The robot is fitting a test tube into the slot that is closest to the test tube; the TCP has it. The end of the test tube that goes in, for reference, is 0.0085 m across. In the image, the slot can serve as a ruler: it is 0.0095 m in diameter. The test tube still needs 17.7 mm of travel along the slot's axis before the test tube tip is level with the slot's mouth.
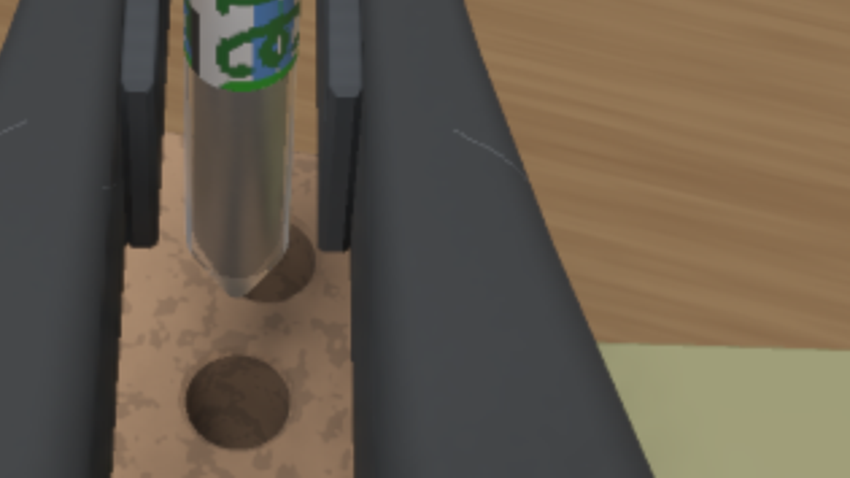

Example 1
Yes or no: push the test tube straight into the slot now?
Yes. It's lined up and straight, so push it straight in.
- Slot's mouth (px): [237, 398]
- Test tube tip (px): [236, 287]
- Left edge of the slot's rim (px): [185, 396]
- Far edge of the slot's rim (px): [238, 351]
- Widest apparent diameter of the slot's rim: 105 px
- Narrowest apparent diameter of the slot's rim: 94 px
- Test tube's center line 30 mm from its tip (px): [240, 59]
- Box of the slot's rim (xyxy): [185, 352, 290, 446]
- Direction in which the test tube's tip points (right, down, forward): [-0.01, 0.74, 0.67]
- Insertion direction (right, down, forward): [-0.01, 0.74, 0.67]
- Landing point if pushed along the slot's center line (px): [233, 399]
